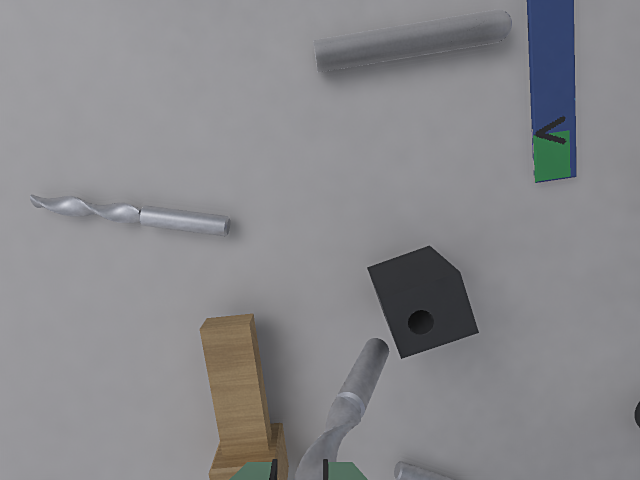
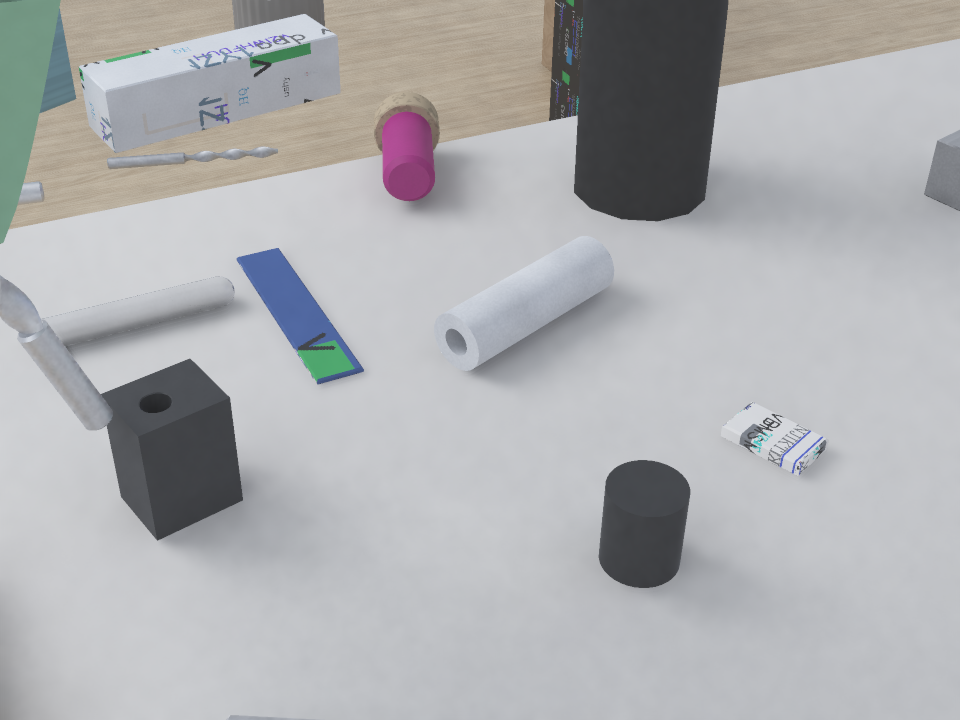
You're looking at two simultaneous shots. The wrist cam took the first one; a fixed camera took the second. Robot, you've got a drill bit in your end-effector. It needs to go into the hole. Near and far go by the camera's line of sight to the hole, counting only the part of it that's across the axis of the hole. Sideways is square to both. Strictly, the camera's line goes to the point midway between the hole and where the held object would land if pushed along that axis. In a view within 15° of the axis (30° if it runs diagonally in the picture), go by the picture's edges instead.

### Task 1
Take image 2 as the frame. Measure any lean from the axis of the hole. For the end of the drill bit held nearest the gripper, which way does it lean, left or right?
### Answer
left
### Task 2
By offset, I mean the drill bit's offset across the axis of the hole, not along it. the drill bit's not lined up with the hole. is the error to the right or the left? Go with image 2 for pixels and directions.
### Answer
to the left
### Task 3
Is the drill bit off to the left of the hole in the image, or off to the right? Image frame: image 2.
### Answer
It's off to the left.
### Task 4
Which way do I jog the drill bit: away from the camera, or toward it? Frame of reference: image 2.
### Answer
away
